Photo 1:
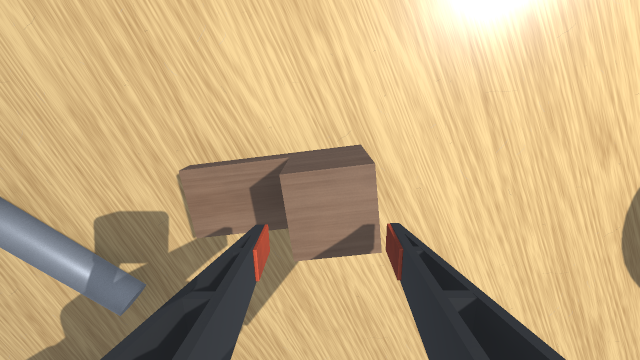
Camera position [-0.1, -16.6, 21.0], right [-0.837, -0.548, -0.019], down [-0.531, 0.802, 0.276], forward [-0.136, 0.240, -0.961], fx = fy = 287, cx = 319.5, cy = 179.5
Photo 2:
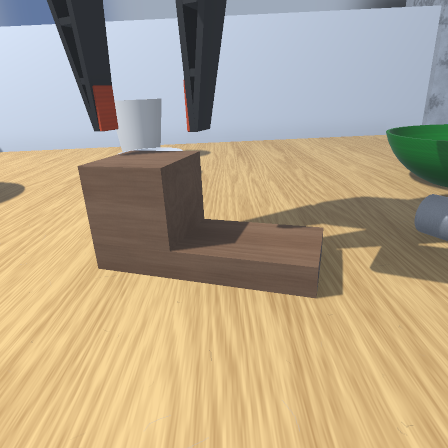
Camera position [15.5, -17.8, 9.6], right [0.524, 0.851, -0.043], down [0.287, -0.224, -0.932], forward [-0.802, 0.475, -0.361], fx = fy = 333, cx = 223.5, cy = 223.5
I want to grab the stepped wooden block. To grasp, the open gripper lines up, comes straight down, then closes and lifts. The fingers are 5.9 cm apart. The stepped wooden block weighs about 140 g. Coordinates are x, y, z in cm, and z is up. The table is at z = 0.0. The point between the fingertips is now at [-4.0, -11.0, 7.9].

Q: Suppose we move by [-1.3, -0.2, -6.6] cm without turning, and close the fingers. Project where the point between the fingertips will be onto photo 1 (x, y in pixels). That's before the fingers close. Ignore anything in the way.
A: [342, 201]

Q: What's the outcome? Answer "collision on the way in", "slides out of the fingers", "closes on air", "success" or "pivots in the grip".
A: collision on the way in
